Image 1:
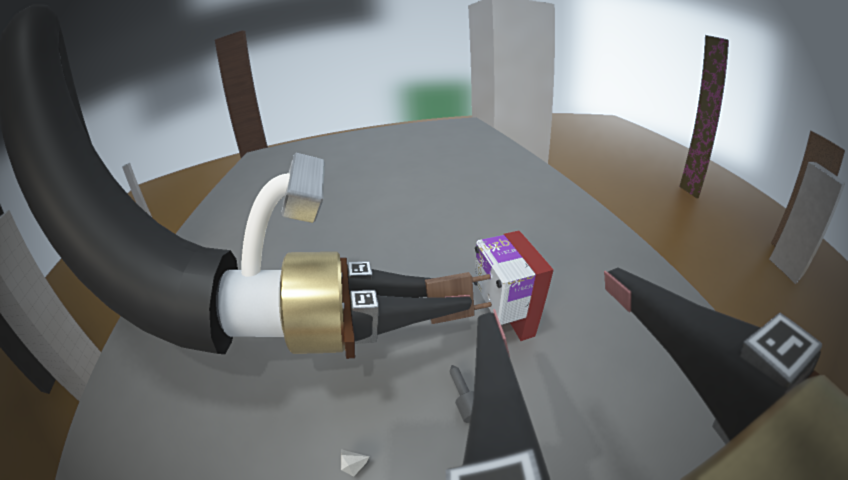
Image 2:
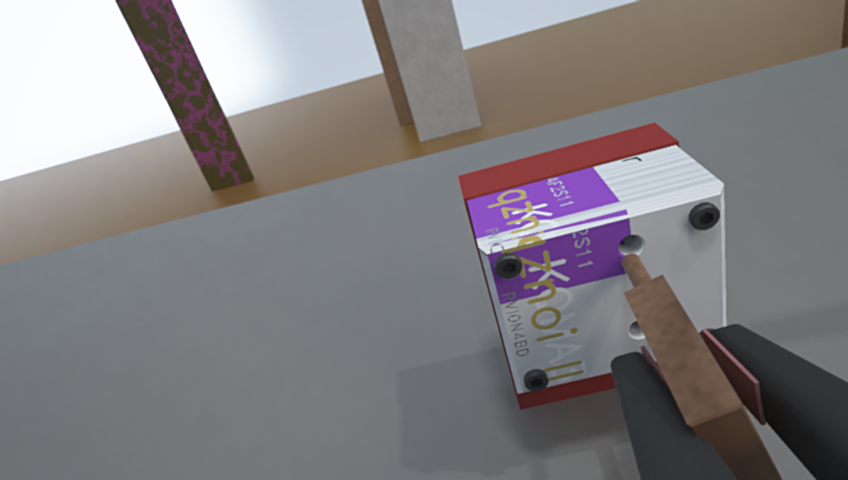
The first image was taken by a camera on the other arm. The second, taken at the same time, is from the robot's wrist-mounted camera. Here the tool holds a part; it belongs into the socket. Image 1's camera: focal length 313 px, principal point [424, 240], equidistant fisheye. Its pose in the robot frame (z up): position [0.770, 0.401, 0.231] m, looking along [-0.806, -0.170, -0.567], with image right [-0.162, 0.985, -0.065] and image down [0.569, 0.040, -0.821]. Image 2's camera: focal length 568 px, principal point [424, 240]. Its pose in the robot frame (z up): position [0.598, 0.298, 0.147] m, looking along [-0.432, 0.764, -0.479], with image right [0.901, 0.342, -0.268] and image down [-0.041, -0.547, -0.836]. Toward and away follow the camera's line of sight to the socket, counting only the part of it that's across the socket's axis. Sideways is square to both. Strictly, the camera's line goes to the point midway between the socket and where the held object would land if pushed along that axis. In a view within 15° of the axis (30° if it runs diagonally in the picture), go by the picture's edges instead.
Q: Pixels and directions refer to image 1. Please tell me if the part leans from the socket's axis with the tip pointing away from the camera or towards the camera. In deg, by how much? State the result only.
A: Towards, 3°
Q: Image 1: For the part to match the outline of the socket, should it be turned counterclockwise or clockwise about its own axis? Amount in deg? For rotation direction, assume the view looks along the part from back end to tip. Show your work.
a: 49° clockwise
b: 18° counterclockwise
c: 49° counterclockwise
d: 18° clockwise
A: Across its tip, its midline runs from [490, 274] to [491, 306]
Matched to the socket, that would run from [492, 277] to [489, 303]
So it's rolled about 18° counterclockwise
Answer: d
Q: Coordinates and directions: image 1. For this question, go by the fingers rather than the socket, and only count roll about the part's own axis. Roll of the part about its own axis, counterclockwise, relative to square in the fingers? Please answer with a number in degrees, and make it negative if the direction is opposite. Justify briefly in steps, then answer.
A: Across its tip, its midline runs from [490, 274] to [491, 306]
Square in the fingers, that would run from [491, 276] to [489, 303]
So it's rolled about 15° counterclockwise
Answer: 15
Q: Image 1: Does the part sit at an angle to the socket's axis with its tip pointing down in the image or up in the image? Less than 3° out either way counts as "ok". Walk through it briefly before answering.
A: Tip at [490, 290]
10 mm back along its center line: [478, 292]
If it were straight, that would be at [479, 293]
The difference has a component of 0.5 px up in the image
At about 1.26 px/mm, that's 0.5 / 1.26 = 0.4 mm
Its back end leans asin(0.4 / 10) = 2° that way, so its tip points down in the image
Answer: ok
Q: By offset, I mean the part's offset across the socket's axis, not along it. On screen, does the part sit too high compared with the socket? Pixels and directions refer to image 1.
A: No
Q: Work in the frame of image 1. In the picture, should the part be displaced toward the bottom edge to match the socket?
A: No
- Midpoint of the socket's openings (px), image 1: [489, 285]
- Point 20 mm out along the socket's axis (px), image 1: [466, 291]
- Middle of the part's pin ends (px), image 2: [650, 296]
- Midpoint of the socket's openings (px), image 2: [636, 289]
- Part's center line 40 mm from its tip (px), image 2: [723, 428]
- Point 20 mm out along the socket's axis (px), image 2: [671, 344]
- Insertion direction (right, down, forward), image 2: [-0.04, -0.49, 0.87]
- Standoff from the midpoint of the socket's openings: 0.5 mm
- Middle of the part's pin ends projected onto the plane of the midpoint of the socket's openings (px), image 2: [650, 295]
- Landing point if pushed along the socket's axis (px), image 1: [491, 290]
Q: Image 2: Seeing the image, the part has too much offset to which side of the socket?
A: The right
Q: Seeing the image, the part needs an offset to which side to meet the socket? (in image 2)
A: The left
